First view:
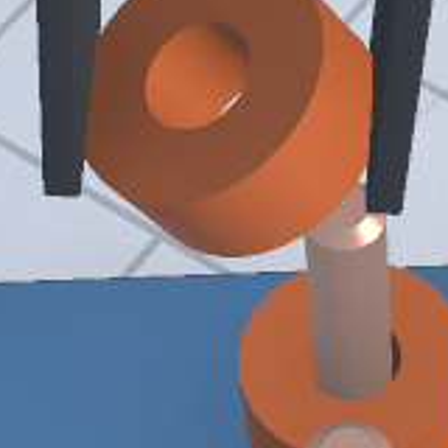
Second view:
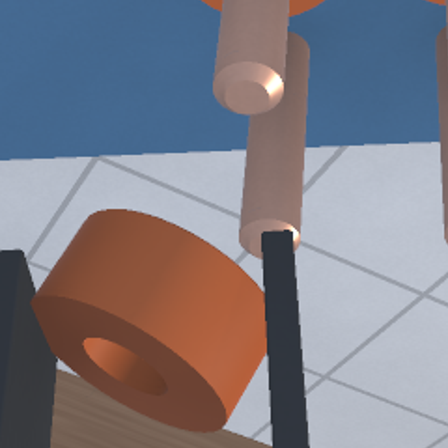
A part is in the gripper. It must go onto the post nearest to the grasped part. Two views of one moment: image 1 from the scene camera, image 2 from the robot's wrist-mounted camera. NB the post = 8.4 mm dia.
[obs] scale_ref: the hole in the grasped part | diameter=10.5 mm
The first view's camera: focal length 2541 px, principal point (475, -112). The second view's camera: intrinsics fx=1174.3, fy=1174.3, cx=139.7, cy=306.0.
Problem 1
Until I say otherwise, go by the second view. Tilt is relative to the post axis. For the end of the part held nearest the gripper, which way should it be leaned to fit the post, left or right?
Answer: right
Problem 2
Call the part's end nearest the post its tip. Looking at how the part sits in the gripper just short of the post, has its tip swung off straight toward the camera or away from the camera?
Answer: Its tip has swung 12° toward the camera.
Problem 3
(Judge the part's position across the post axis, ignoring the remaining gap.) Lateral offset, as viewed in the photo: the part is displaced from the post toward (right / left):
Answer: Left
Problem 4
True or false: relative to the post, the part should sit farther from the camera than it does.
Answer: False
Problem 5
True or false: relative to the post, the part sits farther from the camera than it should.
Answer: True
